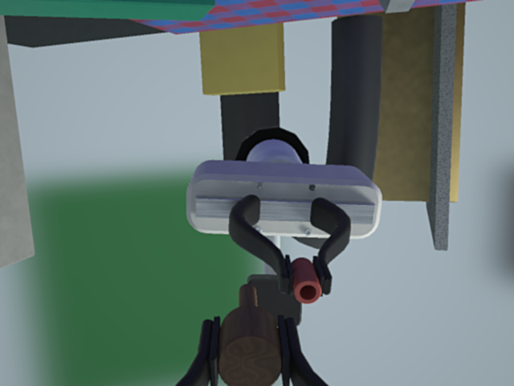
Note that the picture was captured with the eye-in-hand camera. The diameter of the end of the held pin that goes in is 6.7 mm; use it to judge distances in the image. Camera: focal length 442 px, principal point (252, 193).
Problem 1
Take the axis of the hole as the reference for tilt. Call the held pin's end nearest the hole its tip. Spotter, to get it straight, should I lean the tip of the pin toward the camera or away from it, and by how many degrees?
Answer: Toward the camera, 5°
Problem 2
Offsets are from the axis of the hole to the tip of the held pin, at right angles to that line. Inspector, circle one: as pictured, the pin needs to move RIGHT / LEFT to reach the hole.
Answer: Right
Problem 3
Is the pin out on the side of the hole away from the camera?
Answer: No
